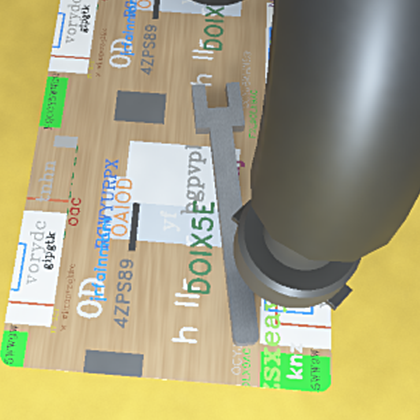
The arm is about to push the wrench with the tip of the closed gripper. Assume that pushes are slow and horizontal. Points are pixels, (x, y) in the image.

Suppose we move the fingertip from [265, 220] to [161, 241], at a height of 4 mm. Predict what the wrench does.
It slides, and turns clockwise by about 35° (seen from above).
